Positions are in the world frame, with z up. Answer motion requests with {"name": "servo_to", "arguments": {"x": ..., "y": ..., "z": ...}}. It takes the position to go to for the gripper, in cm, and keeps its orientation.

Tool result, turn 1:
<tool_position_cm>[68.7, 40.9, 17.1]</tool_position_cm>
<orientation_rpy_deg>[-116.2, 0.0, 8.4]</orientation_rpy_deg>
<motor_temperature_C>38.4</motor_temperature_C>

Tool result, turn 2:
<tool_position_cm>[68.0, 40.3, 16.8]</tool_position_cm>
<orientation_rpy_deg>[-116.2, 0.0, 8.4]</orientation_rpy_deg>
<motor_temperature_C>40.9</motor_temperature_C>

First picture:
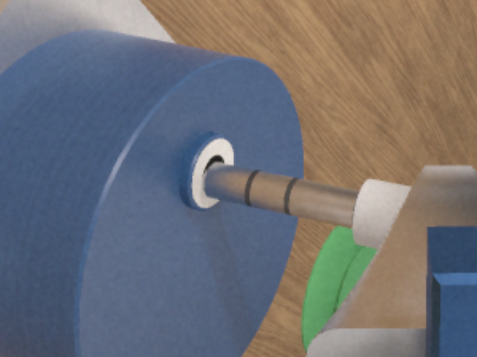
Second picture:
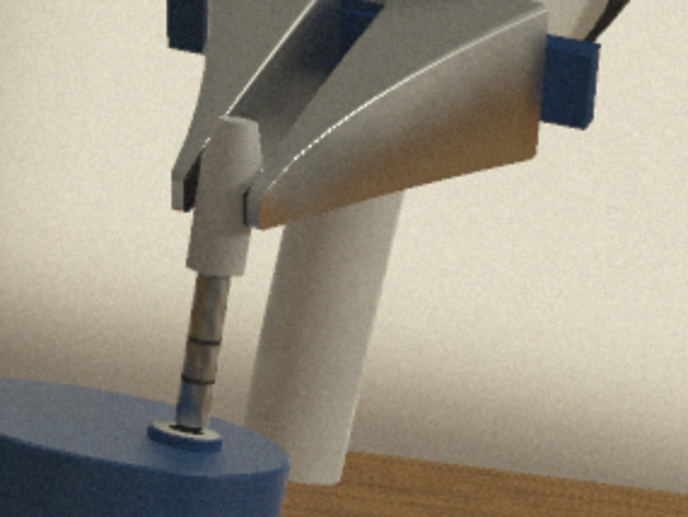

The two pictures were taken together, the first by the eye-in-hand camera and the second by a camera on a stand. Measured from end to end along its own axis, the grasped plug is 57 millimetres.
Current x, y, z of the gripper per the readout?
[68.0, 40.3, 16.8]

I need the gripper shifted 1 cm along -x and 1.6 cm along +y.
{"name": "servo_to", "arguments": {"x": 67.0, "y": 41.9, "z": 16.8}}

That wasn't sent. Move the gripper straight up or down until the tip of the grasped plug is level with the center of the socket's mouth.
{"name": "servo_to", "arguments": {"x": 68.0, "y": 40.3, "z": 16.8}}

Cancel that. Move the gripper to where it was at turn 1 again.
{"name": "servo_to", "arguments": {"x": 68.7, "y": 40.9, "z": 17.1}}
